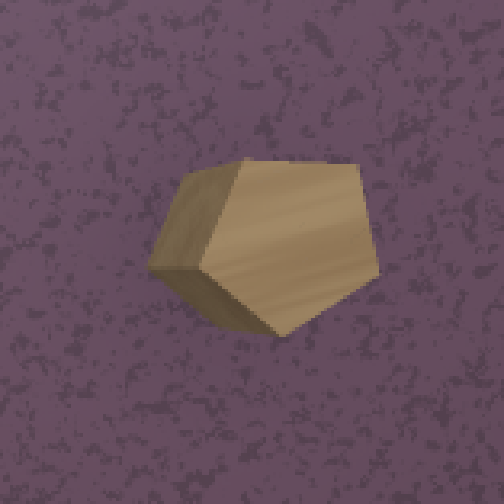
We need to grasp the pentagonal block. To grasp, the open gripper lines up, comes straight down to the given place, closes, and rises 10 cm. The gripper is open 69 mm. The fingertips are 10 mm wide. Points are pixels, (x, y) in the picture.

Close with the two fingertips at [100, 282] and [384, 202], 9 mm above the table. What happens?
It's held firmly, and lifts cleanly.
